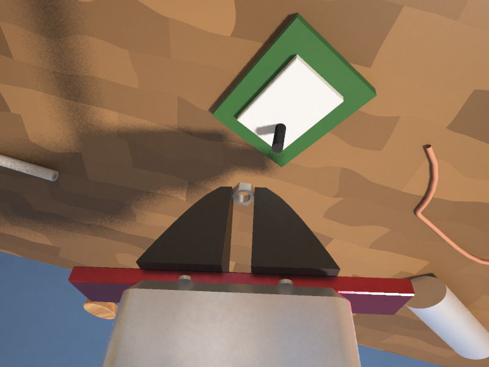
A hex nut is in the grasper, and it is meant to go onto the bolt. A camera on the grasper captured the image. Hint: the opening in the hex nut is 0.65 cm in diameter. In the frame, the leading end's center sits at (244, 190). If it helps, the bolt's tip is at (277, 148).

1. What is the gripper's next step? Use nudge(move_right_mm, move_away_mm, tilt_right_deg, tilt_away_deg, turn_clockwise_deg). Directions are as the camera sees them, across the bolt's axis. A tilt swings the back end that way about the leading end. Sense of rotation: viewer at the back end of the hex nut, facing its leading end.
nudge(11.6, -11.0, -6, 7, 0)
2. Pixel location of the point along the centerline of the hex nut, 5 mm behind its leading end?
(243, 197)
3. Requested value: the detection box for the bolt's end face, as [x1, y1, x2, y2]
[271, 144, 282, 153]
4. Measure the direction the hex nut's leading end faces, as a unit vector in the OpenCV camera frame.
[0.06, -0.62, 0.79]
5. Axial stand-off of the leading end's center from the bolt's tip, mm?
22.6 mm
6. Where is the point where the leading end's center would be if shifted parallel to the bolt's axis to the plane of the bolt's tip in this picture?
(251, 160)
